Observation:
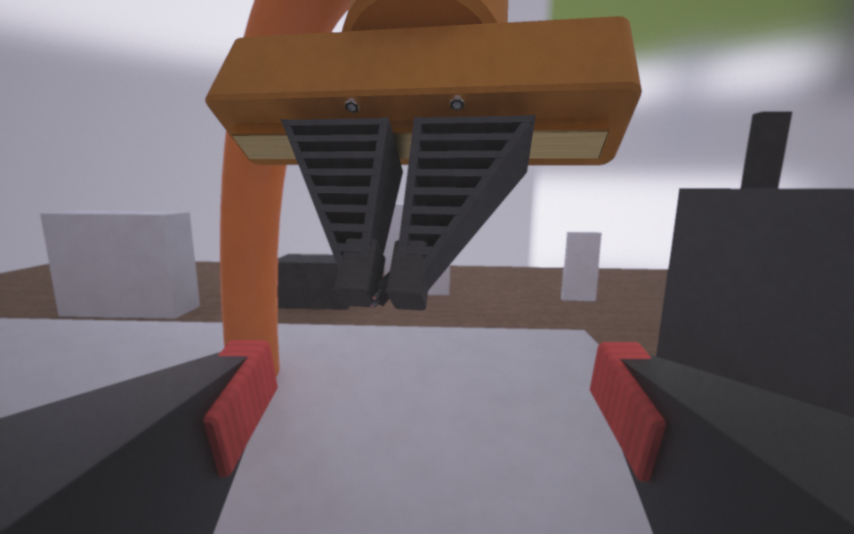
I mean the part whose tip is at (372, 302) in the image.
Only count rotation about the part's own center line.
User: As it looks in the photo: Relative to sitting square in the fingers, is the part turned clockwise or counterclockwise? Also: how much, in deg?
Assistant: 18° clockwise

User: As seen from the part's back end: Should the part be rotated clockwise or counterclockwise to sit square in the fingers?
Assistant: clockwise

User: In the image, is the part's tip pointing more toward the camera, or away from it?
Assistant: toward

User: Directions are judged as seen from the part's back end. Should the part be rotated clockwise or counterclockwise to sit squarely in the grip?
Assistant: clockwise
